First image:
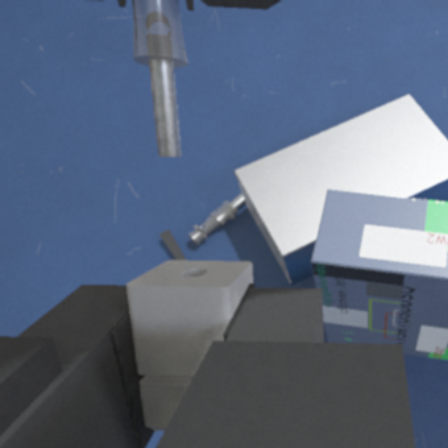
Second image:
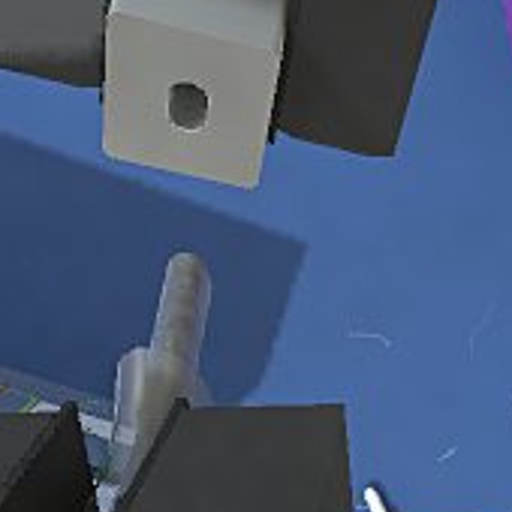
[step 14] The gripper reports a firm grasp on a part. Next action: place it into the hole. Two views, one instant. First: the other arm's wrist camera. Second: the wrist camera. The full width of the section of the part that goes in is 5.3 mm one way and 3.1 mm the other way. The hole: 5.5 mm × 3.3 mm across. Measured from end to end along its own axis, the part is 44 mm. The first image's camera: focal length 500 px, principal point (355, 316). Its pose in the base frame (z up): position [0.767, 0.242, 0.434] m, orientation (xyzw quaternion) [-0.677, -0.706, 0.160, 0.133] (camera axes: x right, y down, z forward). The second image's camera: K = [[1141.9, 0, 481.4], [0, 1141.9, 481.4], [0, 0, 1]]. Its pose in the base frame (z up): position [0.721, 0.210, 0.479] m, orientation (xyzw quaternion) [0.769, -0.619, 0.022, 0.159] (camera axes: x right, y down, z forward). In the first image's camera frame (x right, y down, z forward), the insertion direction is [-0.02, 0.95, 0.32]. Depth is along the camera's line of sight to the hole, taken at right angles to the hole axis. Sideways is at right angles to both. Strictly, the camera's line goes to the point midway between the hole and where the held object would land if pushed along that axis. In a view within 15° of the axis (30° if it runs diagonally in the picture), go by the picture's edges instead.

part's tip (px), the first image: (170, 156)
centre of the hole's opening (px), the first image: (194, 272)
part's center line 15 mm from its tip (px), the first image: (159, 43)
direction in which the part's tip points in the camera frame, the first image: [-0.02, 0.95, 0.32]
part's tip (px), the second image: (191, 273)
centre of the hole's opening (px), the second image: (187, 107)
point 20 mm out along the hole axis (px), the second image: (151, 274)
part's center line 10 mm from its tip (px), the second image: (171, 367)
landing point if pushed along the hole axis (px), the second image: (218, 134)
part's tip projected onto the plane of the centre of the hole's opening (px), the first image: (181, 268)

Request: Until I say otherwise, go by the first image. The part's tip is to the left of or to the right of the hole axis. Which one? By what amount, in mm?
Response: left, 2.0 mm

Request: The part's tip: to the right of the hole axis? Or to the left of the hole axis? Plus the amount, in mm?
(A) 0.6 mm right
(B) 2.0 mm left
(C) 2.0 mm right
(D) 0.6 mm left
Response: B

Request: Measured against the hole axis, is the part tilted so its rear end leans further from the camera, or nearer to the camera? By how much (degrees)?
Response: 0 deg

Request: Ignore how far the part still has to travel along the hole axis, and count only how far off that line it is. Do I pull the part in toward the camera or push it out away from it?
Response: Pull it in toward the camera, 3.2 mm.

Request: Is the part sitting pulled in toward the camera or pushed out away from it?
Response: Pushed out away from the camera, 3.2 mm.

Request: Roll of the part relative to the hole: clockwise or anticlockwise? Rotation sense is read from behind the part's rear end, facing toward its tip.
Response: anticlockwise

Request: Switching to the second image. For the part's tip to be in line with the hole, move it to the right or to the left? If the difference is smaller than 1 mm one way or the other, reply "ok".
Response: left

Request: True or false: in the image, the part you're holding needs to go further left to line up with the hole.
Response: True

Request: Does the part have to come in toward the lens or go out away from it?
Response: in

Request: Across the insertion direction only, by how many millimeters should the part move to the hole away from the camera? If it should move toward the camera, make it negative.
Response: -2.2 mm
